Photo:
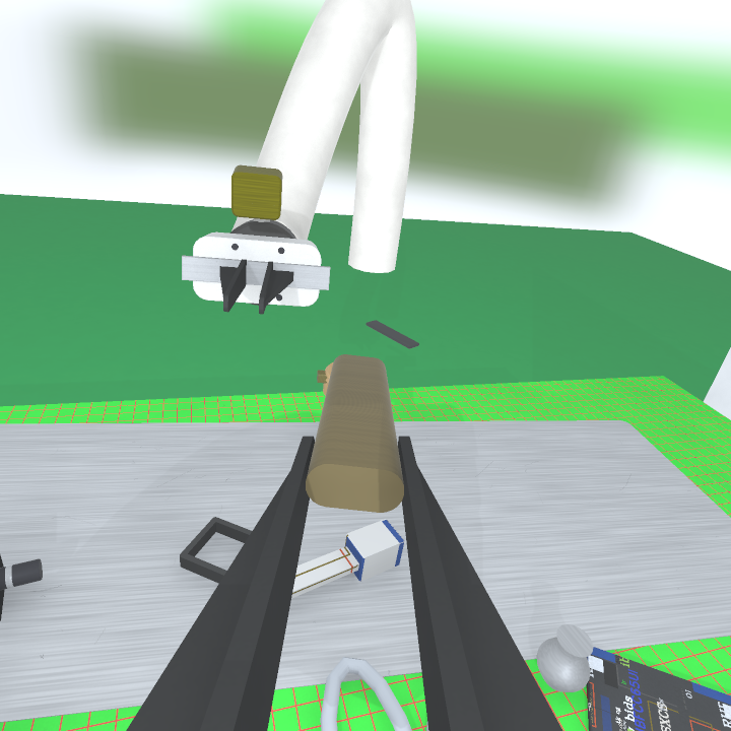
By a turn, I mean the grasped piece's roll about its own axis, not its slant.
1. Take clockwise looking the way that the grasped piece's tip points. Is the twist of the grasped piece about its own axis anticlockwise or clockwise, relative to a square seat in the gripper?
Clockwise
